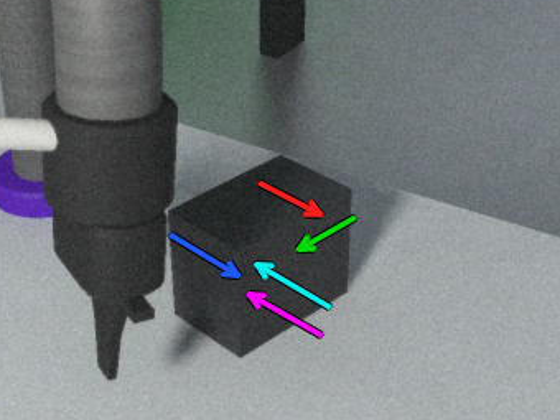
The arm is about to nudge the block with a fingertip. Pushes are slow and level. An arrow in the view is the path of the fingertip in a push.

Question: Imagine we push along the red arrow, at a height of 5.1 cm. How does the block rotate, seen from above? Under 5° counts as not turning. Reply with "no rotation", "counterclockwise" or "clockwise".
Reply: clockwise
